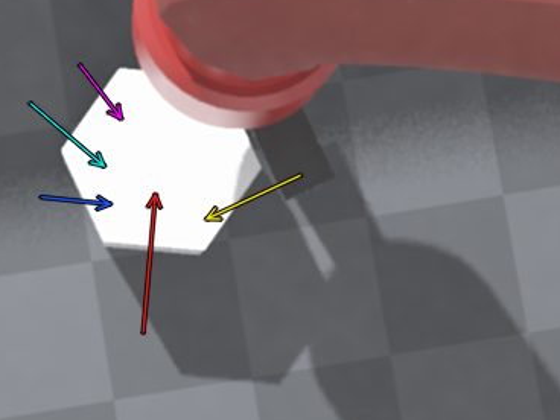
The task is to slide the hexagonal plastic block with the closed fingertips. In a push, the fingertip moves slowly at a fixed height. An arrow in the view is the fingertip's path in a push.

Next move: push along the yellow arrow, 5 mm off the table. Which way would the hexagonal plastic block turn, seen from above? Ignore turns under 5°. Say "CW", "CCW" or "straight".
CW
